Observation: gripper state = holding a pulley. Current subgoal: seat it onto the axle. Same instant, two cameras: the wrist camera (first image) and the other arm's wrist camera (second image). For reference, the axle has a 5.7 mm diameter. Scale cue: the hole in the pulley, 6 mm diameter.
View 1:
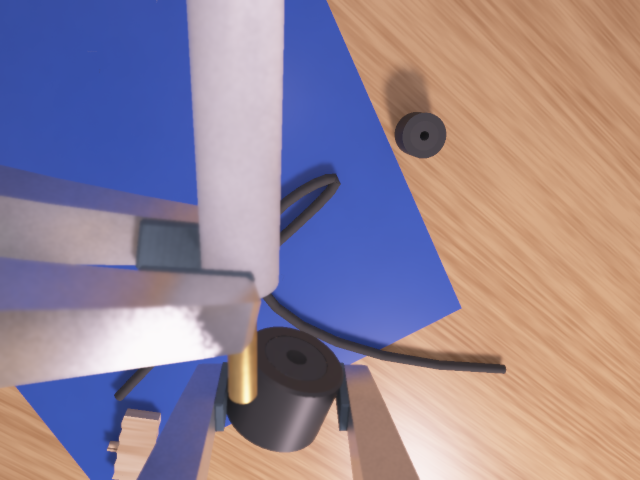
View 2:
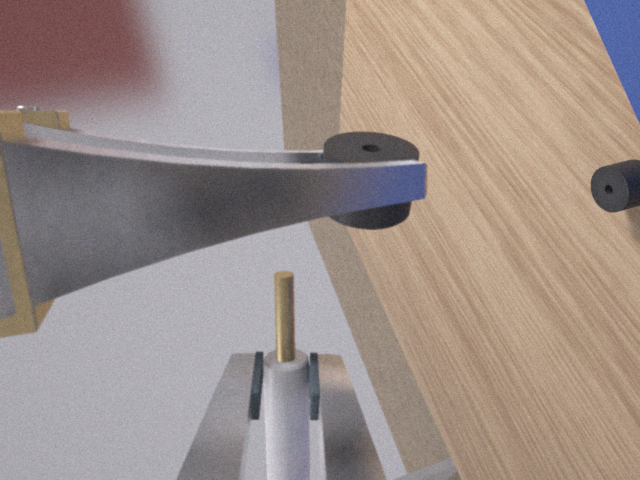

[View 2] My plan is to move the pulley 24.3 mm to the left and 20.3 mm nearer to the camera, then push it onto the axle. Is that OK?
No. Tilt the pulley's tail end 3 deg to the left and 18 deg further from the camera, pivoting on its leading end. Then make that move, and slide it straight on.
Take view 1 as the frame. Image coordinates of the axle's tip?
(243, 392)
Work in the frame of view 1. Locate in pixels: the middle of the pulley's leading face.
(296, 357)
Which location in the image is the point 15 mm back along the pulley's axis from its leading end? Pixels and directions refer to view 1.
(278, 398)
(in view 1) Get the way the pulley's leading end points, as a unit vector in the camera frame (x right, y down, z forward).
[0.36, -0.87, -0.34]
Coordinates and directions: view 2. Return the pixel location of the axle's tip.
(283, 274)
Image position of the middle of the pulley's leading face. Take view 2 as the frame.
(364, 207)
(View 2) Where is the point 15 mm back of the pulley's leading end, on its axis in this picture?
(369, 164)
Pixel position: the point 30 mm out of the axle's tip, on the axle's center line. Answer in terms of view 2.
(281, 168)
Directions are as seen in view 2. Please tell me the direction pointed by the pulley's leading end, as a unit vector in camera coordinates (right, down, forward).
[-0.05, 0.85, 0.52]
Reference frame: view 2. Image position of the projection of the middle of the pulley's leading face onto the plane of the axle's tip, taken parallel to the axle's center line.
(364, 253)
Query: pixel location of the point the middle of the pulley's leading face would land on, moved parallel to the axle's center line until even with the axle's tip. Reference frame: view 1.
(298, 311)
